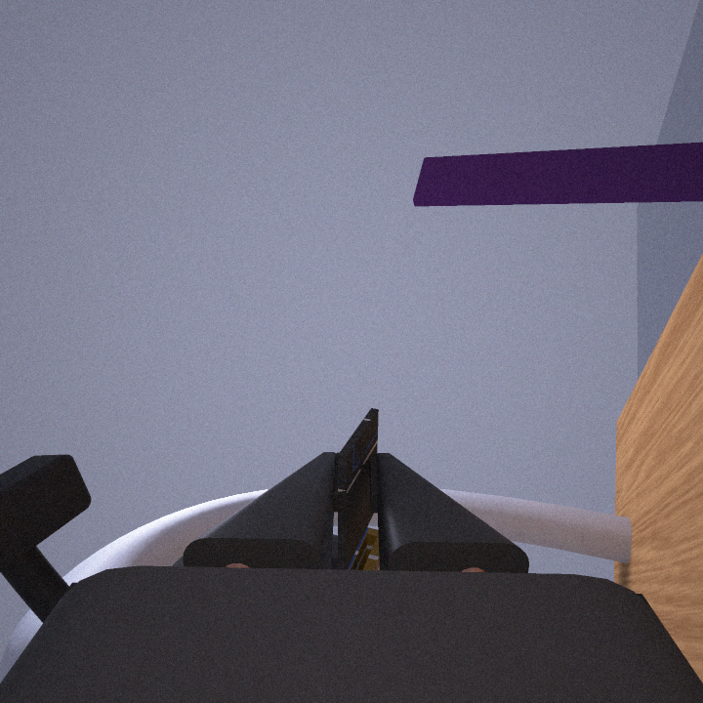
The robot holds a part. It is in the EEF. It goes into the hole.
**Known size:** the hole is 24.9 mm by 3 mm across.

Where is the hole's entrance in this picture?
[357, 566]

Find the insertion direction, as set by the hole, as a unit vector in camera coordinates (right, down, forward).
[-0.01, 0.94, 0.33]

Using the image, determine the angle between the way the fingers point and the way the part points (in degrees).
90 deg

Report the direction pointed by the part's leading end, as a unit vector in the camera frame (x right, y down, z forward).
[-0.01, 0.94, 0.33]

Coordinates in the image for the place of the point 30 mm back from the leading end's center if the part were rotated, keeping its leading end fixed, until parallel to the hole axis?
[359, 436]

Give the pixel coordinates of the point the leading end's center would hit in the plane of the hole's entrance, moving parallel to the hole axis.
[357, 555]

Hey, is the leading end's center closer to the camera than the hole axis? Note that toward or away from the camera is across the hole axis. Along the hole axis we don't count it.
no

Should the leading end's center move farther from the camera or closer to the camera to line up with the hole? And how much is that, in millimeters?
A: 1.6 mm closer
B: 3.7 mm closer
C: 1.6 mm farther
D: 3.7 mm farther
B

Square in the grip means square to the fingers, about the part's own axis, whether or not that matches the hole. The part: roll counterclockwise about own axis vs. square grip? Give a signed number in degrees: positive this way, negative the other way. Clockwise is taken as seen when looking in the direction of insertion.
-19

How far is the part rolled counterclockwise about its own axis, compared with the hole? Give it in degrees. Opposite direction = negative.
0

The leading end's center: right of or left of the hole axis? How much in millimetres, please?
left, 0.1 mm

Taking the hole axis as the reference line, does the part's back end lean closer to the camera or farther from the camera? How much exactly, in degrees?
0 deg
